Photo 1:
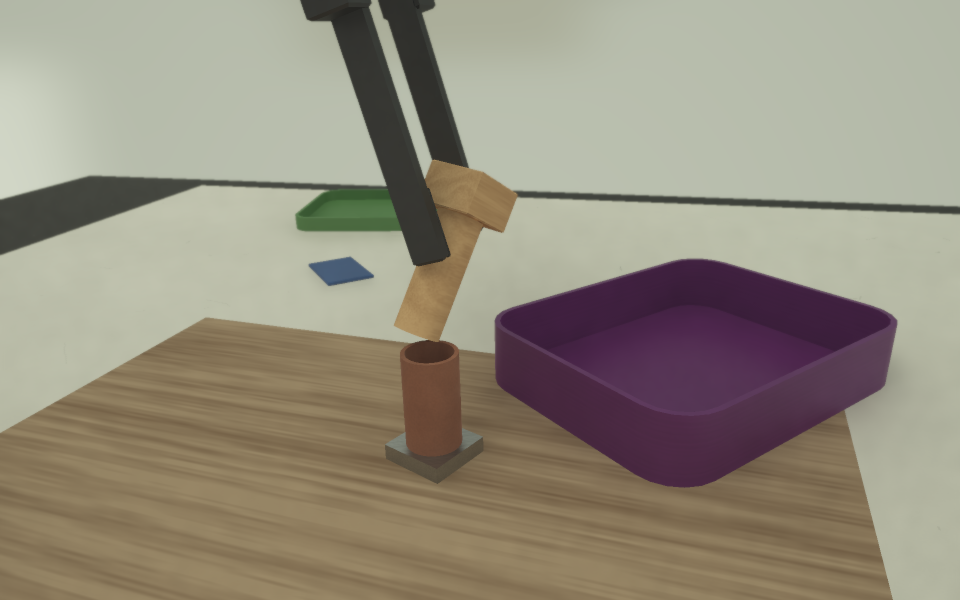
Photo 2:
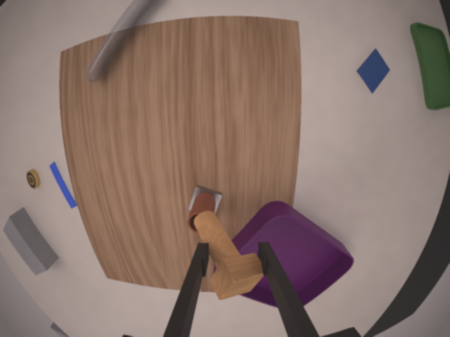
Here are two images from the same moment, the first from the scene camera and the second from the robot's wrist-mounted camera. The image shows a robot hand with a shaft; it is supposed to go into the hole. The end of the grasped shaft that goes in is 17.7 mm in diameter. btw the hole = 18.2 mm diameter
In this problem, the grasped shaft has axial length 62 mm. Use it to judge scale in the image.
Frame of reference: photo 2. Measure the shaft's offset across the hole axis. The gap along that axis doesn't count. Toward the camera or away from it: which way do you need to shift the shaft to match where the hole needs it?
Away

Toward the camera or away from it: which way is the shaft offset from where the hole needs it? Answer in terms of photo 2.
Toward

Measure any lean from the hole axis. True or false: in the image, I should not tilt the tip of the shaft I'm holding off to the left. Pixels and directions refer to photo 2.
True

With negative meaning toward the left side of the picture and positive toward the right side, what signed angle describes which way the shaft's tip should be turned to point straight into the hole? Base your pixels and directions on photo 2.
+29°

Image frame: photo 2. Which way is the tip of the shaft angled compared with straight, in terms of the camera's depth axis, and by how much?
Toward the camera, 9°

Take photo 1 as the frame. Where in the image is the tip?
(416, 333)

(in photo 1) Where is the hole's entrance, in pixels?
(429, 352)

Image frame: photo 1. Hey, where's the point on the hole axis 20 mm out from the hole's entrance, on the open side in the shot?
(426, 300)

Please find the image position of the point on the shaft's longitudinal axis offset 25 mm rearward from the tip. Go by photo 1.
(440, 270)

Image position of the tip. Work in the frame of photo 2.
(204, 219)

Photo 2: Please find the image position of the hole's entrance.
(200, 223)

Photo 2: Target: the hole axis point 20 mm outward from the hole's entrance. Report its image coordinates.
(197, 238)

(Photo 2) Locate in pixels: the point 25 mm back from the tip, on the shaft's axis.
(217, 243)

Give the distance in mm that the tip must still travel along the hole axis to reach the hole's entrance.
4.6 mm

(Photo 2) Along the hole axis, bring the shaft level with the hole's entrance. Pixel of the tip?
(205, 216)

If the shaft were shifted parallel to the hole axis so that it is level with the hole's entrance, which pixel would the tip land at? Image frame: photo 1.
(416, 344)

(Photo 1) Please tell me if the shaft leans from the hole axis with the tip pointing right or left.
left
